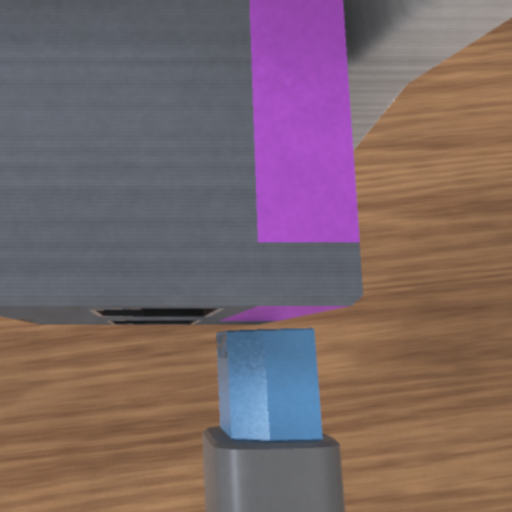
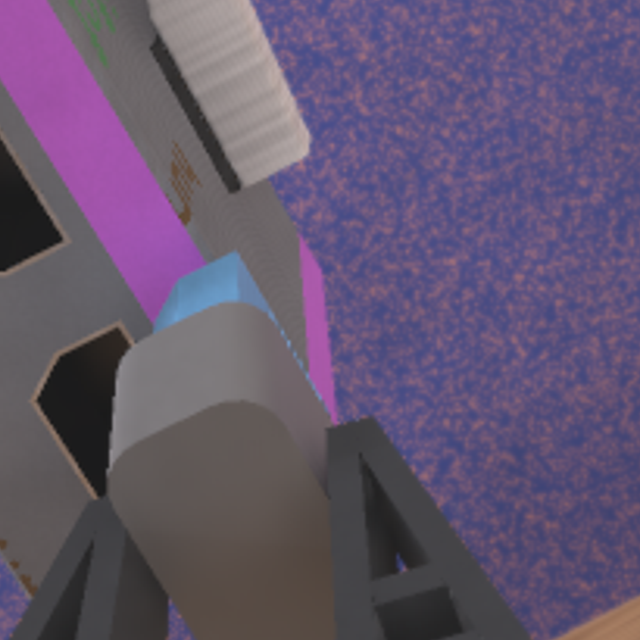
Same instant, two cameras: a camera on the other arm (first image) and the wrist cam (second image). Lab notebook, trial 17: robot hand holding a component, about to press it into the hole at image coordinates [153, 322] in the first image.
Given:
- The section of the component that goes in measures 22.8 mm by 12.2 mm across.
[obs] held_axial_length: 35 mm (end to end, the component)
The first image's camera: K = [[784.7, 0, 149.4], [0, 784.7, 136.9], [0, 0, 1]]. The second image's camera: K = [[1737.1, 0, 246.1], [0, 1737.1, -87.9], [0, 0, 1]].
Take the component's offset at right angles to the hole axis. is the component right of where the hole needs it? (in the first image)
yes

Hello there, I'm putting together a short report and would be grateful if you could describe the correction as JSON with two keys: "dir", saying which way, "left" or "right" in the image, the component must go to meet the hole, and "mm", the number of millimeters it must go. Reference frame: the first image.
{"dir": "left", "mm": 16.9}

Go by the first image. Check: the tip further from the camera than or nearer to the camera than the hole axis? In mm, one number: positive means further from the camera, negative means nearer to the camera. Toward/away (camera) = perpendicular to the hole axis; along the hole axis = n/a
-1.7

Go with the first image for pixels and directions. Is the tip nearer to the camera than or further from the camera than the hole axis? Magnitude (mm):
Nearer, 1.7 mm

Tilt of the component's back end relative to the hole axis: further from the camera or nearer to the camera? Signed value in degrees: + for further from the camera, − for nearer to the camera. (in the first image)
0.2
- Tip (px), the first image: [259, 330]
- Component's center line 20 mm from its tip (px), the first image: [267, 467]
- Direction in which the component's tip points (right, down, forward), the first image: [-0.02, -0.97, 0.26]
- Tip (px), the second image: [235, 354]
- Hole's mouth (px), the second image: [120, 432]
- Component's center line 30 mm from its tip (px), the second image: [242, 508]
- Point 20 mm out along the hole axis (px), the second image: [108, 536]
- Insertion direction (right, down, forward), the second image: [0.00, -0.25, 0.97]
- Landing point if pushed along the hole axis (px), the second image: [235, 349]
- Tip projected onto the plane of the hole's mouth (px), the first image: [259, 321]
